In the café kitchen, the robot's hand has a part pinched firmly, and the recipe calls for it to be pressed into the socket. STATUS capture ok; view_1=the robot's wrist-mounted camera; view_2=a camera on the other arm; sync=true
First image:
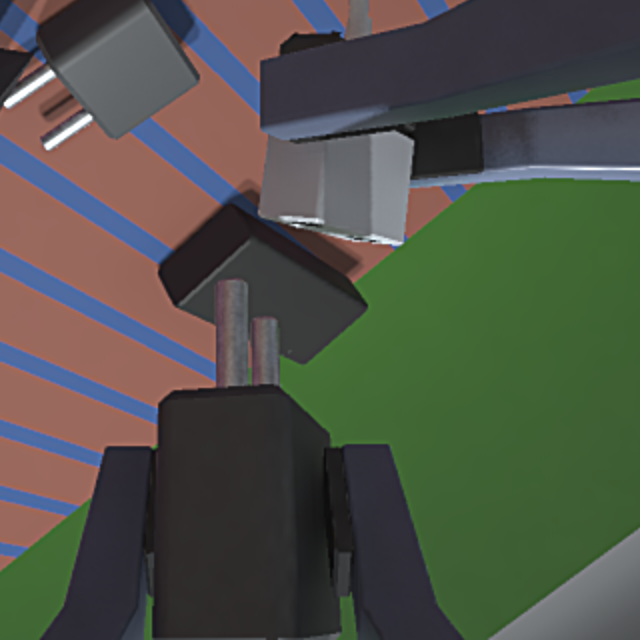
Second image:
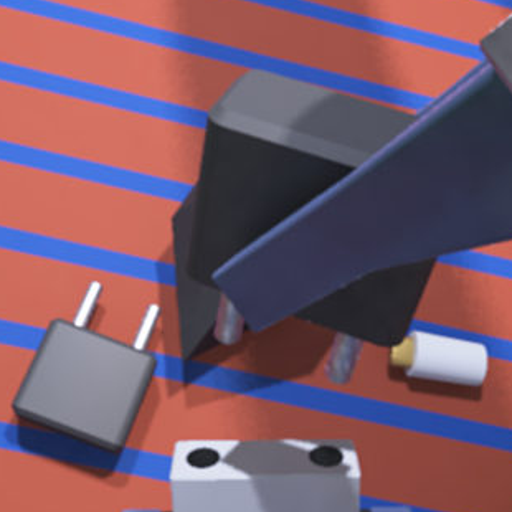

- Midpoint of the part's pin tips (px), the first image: (248, 301)
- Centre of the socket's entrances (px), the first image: (335, 232)
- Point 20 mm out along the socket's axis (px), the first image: (318, 375)
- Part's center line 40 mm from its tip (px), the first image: (255, 613)
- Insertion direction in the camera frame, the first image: [0.14, -0.98, 0.15]
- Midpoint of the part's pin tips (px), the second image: (281, 356)
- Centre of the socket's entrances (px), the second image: (264, 456)
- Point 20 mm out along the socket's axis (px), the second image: (262, 341)
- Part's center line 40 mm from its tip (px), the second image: (339, 144)
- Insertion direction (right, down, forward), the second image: [0.03, 0.94, 0.34]
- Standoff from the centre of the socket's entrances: 11 mm
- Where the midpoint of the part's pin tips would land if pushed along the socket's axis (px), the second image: (282, 416)
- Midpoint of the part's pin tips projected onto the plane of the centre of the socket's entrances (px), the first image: (258, 223)
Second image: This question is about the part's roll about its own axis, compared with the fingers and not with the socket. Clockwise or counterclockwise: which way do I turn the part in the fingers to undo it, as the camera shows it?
clockwise
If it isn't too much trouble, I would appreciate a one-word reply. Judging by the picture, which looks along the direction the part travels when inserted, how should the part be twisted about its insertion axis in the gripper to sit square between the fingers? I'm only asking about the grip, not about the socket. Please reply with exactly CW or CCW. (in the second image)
CW
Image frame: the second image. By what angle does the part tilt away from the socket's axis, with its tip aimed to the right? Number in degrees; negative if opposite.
-11
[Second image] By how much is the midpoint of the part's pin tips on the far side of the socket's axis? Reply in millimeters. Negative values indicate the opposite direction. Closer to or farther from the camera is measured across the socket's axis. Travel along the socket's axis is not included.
11
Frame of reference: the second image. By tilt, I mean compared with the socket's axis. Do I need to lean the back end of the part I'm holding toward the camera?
No.
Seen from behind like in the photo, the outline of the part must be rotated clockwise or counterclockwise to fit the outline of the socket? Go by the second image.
counterclockwise
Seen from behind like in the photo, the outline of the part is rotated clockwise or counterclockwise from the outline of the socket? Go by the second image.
clockwise
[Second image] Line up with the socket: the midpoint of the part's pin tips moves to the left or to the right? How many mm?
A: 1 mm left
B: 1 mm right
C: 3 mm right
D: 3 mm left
D
